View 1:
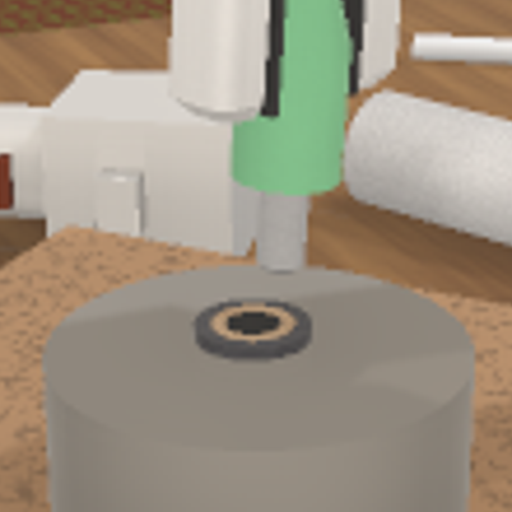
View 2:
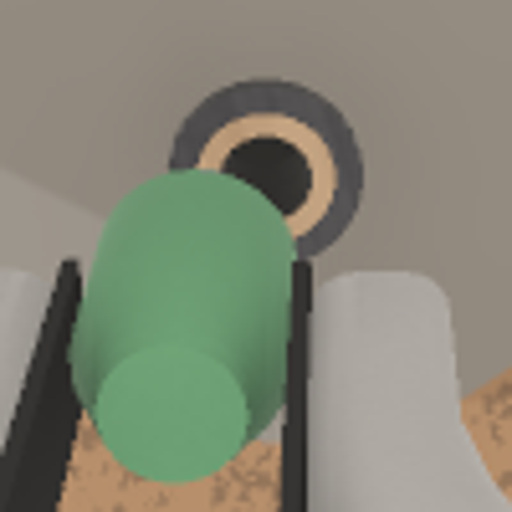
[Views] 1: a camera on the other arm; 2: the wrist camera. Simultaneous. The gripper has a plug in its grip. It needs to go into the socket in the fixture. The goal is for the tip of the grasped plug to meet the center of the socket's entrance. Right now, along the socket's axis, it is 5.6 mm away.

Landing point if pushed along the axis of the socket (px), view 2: [207, 174]
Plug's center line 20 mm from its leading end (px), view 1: [291, 97]
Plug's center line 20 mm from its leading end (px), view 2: [187, 320]
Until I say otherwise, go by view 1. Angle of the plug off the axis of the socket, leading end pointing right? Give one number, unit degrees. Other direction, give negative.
-4
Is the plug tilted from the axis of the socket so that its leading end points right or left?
Left
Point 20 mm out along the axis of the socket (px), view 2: [272, 298]
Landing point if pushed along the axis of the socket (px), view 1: [279, 313]
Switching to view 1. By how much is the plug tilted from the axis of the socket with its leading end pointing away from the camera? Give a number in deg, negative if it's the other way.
-1
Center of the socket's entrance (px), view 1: [253, 323]
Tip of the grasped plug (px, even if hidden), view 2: [206, 204]
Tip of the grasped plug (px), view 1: [279, 267]
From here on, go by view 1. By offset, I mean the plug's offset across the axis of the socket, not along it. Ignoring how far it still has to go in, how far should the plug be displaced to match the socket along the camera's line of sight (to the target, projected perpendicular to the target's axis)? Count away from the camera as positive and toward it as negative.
-2.6 mm
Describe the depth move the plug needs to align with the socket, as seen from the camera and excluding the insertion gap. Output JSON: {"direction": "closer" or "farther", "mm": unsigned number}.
{"direction": "closer", "mm": 2.6}
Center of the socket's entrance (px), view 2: [265, 179]
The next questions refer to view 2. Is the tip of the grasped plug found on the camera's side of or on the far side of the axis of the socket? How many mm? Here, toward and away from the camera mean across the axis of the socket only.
0.5 mm to the camera's side
